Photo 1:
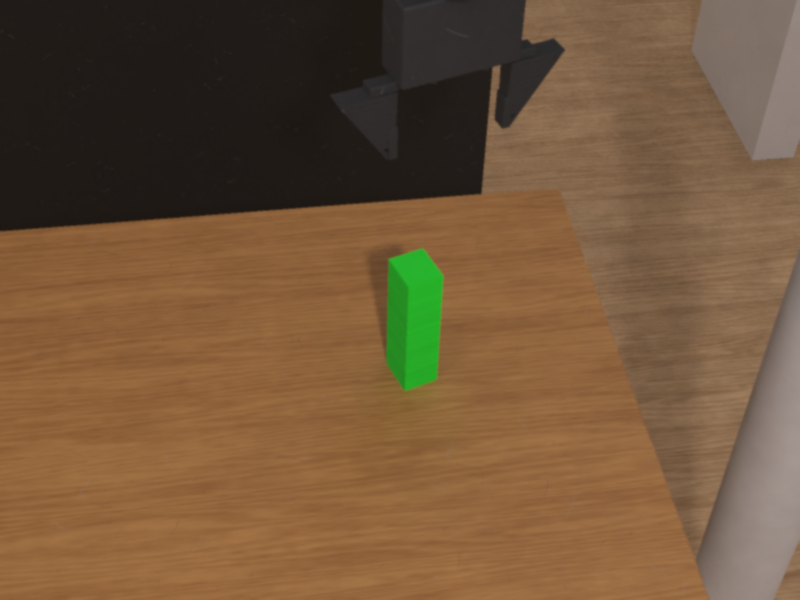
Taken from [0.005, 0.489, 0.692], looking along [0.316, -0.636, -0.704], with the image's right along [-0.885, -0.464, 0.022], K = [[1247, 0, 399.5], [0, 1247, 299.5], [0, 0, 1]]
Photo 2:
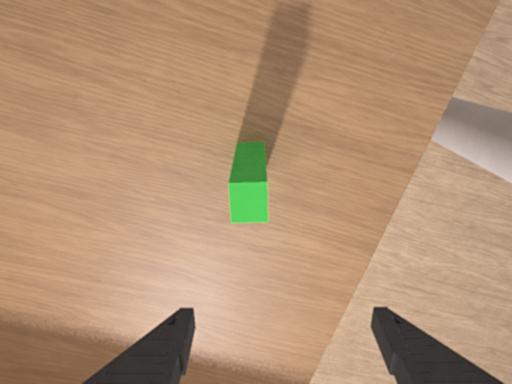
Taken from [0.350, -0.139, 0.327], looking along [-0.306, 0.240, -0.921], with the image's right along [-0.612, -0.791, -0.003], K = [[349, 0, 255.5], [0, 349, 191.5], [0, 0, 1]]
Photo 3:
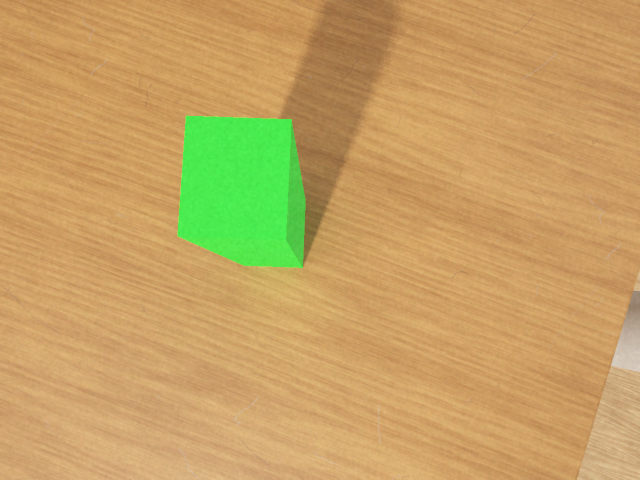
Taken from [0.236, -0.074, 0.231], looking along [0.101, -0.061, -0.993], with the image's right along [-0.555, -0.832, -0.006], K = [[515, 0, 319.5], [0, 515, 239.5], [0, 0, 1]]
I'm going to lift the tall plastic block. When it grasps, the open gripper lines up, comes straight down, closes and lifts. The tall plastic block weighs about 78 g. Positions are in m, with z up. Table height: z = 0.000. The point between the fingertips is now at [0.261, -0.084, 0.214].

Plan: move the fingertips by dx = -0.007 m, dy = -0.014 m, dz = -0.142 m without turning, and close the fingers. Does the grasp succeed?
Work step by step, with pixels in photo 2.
Open fingertips: [243, 184] and [336, 184]
Their height above the table: 0.071 m
Way in: a finger hits the tall plastic block at [240, 196].
Answer: No

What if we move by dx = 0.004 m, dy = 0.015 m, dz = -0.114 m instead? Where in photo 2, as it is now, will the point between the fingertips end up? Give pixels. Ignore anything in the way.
[251, 209]

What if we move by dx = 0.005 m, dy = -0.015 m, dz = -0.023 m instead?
[299, 259]

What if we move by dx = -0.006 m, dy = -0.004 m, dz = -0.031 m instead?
[292, 276]

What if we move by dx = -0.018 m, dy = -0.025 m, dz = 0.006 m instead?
[361, 326]
